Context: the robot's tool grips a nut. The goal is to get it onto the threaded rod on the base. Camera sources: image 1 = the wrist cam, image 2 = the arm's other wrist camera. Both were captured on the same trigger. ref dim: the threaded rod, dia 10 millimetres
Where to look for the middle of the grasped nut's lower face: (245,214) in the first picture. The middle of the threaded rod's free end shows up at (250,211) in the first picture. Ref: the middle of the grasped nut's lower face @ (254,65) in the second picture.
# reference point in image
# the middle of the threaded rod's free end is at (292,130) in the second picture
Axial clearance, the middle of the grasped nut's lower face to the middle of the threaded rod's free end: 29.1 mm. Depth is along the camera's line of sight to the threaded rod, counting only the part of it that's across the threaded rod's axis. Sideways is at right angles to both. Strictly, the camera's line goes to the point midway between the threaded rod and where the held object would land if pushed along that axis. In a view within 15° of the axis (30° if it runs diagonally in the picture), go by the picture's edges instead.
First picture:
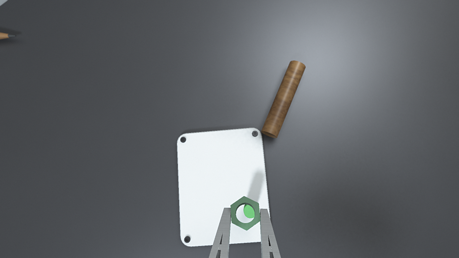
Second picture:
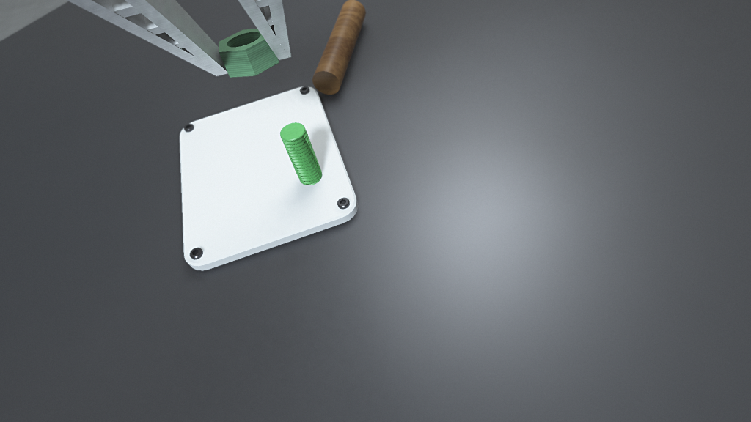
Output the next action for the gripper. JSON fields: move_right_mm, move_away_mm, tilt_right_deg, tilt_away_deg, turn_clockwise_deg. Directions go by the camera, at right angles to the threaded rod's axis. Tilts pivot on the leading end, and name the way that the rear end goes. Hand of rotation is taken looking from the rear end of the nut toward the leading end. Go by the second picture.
{"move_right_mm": 3.3, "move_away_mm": -1.4, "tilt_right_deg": -2, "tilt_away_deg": -10, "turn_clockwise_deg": 0}
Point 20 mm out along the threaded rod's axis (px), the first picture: (251,214)
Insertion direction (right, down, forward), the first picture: [0.06, 0.20, 0.98]
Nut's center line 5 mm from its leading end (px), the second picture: (248,50)
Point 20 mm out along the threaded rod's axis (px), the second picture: (274,86)
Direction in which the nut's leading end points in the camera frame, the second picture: [0.19, 0.72, 0.66]
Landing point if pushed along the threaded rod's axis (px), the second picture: (282,131)
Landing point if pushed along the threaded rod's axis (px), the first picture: (245,209)
